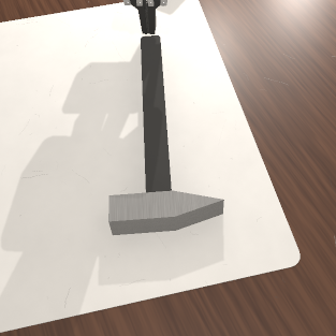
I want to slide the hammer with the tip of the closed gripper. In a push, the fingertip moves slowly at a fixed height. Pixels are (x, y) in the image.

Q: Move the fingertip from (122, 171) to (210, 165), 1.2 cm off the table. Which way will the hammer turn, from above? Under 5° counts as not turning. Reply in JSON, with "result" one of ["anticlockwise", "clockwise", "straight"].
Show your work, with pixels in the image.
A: In the image, it goes mostly right.
The center of mass is at (155, 197).
The push's line passes above the center of mass.
Pushing right, above the center of mass, turns it clockwise.
Answer: {"result": "clockwise"}
